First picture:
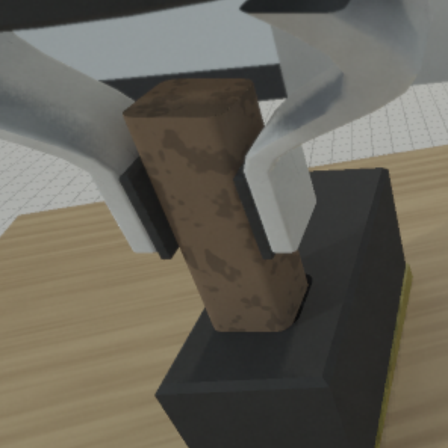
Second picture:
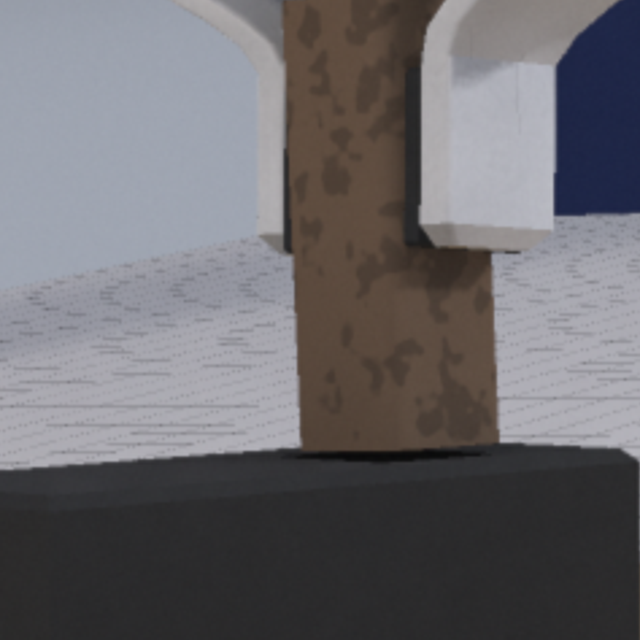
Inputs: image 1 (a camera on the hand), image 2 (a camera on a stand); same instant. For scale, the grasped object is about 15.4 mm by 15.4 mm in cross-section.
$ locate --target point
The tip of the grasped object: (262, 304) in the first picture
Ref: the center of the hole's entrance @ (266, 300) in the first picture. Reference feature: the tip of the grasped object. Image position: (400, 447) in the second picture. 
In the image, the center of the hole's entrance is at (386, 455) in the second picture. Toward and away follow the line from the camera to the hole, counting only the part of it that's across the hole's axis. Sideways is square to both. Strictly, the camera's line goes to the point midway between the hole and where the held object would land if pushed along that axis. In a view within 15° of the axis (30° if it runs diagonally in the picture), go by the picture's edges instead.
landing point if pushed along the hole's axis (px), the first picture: (263, 306)
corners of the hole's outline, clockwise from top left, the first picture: (241, 276), (315, 272), (295, 327), (212, 331)
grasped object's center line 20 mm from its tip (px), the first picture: (235, 223)
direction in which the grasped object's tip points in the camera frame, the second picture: [0.04, 1.00, 0.05]
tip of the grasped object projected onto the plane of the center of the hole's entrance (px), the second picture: (400, 454)
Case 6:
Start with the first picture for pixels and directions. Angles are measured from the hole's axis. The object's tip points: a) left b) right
a
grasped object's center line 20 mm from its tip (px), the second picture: (391, 244)
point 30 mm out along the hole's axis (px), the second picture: (382, 149)
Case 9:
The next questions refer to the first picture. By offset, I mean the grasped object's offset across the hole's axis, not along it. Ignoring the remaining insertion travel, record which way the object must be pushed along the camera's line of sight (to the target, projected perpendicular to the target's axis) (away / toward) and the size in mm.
Away, 1.7 mm
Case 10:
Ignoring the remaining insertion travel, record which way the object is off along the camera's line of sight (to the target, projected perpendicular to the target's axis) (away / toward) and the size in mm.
Toward, 1.7 mm
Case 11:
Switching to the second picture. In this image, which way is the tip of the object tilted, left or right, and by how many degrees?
Right, 2 degrees
